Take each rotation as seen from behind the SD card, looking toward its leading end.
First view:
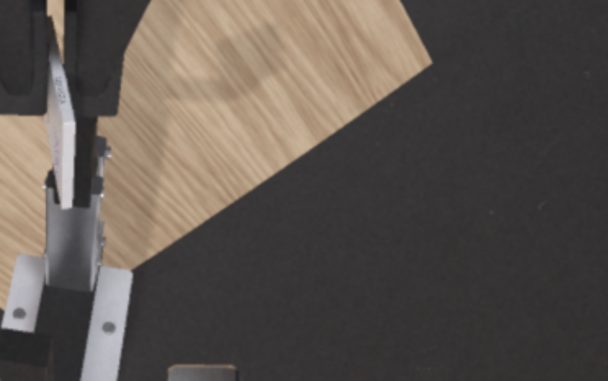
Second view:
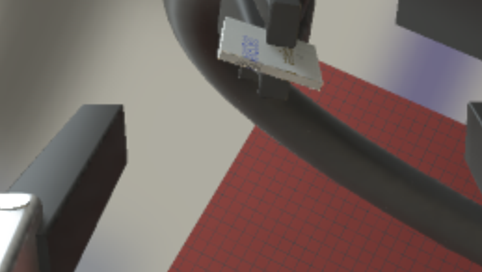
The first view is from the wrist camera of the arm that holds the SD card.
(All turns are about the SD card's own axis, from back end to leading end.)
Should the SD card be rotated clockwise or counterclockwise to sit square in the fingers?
clockwise
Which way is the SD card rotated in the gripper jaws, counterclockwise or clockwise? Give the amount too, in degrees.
10° counterclockwise
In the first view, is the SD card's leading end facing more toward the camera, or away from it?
away
